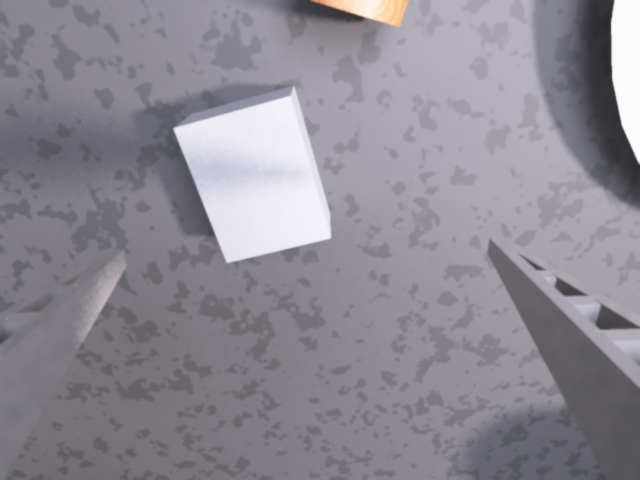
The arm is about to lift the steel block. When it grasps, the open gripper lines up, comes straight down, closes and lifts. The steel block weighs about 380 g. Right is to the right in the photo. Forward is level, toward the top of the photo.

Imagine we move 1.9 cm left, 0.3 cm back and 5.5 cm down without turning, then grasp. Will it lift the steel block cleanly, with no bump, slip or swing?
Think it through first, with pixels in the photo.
Open fingertips: (131, 193) and (386, 184)
Their height above the table: 2.1 cm
Way in: clear.
The fingers overlap it by 0.3 cm from their tips.
Width at the pads: 4.1 cm
Once gripped, the pads press on it about 10° from head-on.
Weight: about 380 g
Center of mass: (260, 175), 0.2 cm horizontally from the middle of where it's gripped
The pads can hold that.
Answer: Yes.

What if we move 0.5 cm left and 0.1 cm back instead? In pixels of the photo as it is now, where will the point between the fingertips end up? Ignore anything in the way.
(286, 254)

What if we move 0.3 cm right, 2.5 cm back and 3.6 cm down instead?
(317, 268)

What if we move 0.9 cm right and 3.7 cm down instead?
(336, 198)

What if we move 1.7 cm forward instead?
(304, 185)

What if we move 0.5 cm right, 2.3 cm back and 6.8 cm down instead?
(324, 224)

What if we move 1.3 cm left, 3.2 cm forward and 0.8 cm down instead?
(248, 117)

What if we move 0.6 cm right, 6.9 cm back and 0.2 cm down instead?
(328, 443)

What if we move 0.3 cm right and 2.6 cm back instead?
(318, 337)
